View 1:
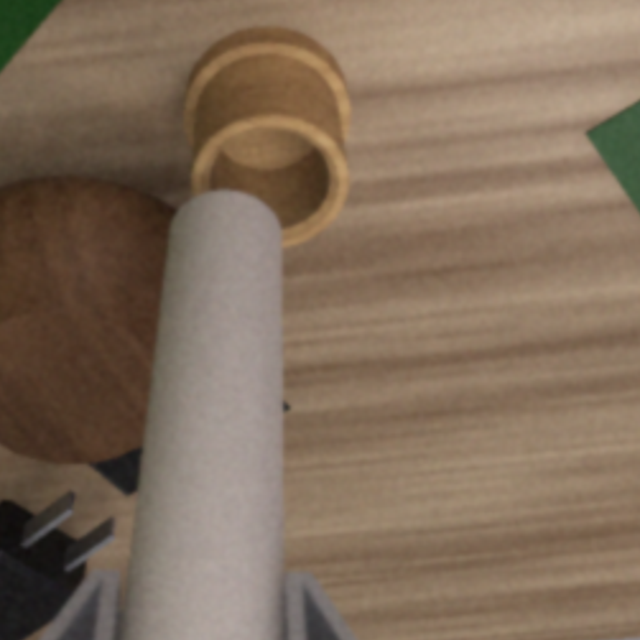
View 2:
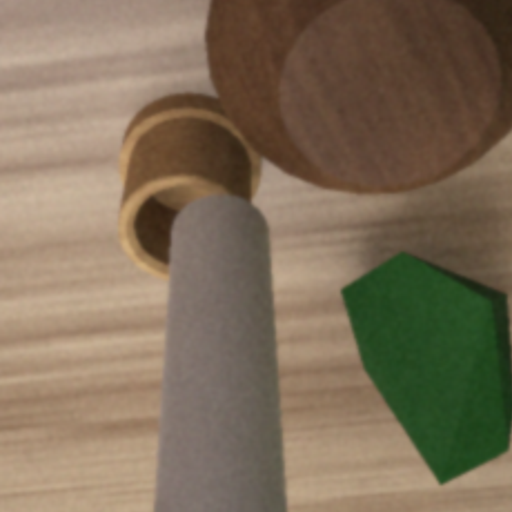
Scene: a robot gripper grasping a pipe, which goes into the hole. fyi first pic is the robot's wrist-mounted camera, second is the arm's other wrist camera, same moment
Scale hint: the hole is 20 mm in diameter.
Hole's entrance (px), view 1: (270, 186)
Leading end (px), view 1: (225, 236)
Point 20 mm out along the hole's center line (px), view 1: (273, 258)
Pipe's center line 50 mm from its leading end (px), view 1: (212, 468)
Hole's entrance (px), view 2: (184, 232)
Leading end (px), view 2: (220, 235)
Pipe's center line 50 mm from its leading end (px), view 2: (220, 435)
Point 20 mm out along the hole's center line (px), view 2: (178, 299)
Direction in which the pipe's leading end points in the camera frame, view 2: [-0.05, -0.61, 0.79]
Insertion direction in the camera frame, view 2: [-0.03, -0.62, 0.78]
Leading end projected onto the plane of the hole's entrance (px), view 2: (221, 211)
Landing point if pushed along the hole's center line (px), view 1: (226, 210)
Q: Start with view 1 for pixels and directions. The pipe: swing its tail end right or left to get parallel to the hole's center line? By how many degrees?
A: Right, 2°
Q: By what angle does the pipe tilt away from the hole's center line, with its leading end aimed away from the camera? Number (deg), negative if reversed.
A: -1
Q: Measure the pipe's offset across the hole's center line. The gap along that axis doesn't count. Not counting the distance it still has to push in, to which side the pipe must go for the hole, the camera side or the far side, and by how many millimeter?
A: To the camera side, 4.8 mm.
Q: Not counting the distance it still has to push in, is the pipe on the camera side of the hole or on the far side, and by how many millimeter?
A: On the far side, 4.8 mm.
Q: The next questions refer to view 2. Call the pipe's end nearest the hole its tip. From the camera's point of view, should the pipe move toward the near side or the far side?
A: Toward the far side.
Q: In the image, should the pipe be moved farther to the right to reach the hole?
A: No
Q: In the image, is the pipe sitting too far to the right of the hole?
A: Yes
